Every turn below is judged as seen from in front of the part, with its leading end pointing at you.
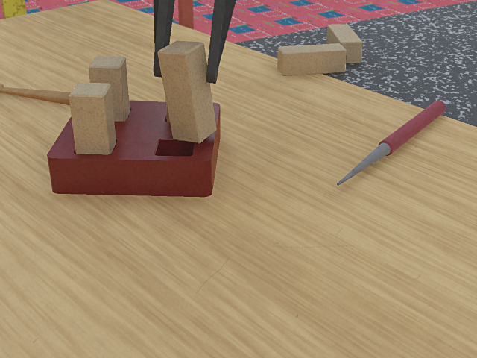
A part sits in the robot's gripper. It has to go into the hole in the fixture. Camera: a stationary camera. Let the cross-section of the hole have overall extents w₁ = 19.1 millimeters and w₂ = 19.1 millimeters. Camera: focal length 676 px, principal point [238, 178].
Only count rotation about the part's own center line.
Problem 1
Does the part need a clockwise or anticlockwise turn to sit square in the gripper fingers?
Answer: clockwise
